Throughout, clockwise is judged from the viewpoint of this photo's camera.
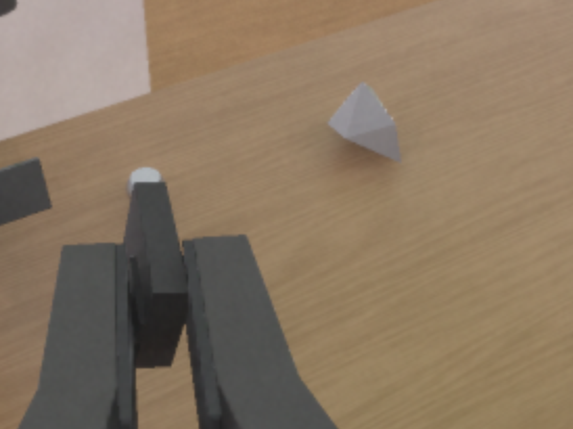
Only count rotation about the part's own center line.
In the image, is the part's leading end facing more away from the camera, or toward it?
away

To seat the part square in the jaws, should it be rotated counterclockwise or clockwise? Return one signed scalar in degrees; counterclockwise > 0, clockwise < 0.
10
